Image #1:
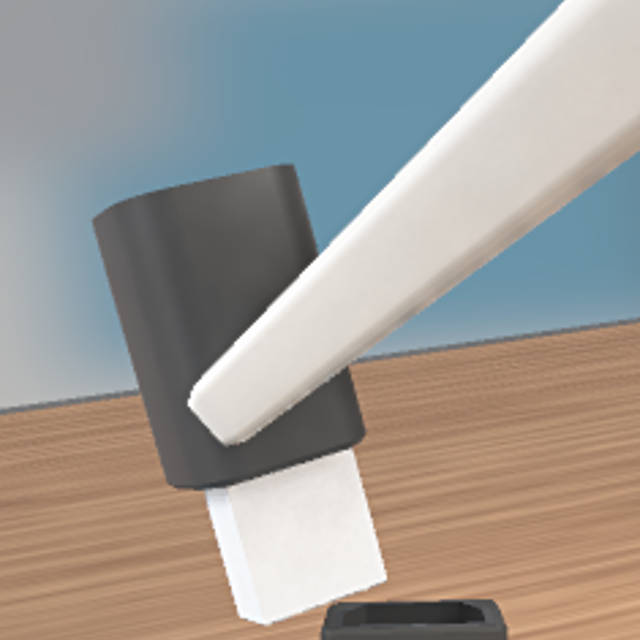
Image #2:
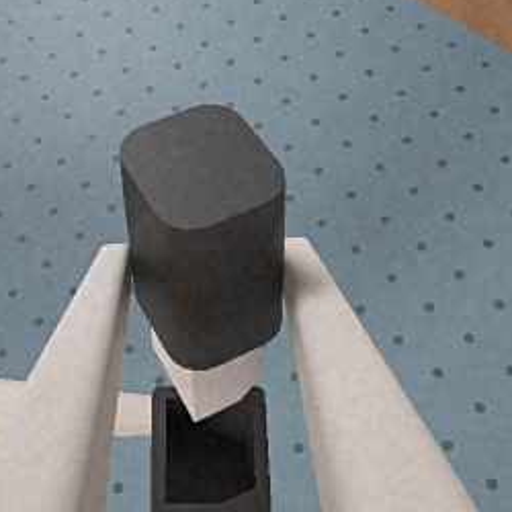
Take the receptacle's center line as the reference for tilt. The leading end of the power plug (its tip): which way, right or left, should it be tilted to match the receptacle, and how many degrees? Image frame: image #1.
Left, 13°

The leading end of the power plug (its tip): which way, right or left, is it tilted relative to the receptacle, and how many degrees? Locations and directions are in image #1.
Right, 13°

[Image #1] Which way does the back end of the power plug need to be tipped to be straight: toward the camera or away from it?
The back end needs to be tipped away from the camera.

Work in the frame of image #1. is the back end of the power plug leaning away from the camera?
no

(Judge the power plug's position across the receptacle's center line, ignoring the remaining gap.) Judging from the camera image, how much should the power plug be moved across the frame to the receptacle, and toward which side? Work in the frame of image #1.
10 mm toward the right

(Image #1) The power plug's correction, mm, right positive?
10 mm
